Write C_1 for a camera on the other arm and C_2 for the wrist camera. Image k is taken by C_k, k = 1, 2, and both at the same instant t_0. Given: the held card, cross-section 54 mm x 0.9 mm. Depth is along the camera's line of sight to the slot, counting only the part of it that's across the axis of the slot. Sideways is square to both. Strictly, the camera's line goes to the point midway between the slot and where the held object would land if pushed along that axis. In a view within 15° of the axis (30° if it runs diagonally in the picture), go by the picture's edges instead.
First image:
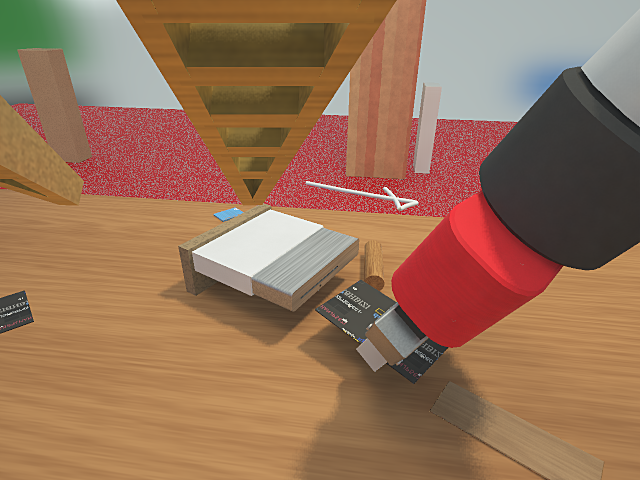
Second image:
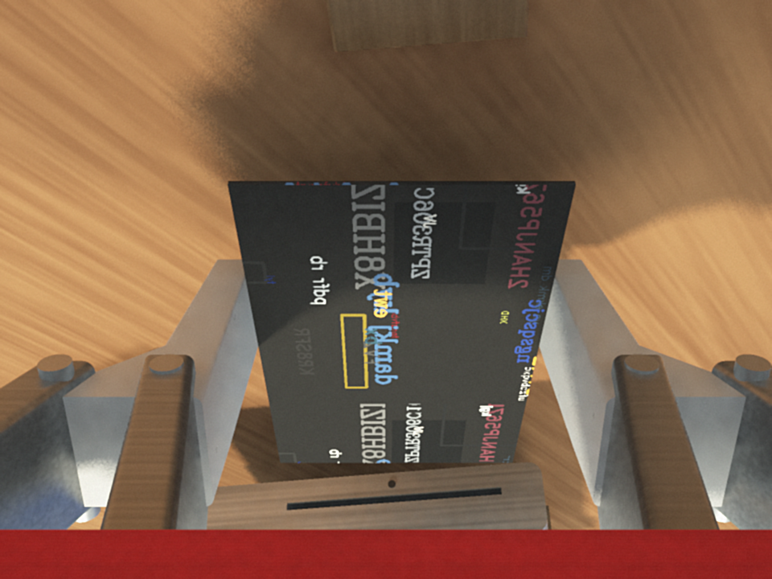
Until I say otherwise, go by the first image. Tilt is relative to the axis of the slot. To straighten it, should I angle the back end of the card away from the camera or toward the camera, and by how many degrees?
Away from the camera, 4 degrees
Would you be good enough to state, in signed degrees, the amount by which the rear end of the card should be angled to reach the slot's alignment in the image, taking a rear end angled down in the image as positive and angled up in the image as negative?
-12°
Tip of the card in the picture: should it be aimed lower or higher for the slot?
lower
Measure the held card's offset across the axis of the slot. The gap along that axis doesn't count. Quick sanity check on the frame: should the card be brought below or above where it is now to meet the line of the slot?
Above
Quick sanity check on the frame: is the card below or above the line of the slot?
Below
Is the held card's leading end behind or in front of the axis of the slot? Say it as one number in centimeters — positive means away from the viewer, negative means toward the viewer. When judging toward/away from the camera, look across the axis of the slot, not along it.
-0.27
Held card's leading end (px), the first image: (338, 293)
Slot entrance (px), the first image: (320, 281)
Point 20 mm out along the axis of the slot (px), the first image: (341, 289)
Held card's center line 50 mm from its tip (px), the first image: (391, 329)
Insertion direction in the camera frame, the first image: [-0.84, -0.27, 0.48]
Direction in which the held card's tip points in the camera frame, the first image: [-0.72, -0.44, 0.54]
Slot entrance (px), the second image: (392, 498)
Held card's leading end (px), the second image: (396, 461)
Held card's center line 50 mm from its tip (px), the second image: (398, 327)
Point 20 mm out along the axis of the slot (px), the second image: (377, 468)
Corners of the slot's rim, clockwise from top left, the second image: (288, 502), (499, 486), (500, 494), (288, 510)
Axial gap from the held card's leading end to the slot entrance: 2.02 cm
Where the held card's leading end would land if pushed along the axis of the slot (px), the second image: (409, 493)
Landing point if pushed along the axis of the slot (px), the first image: (317, 285)
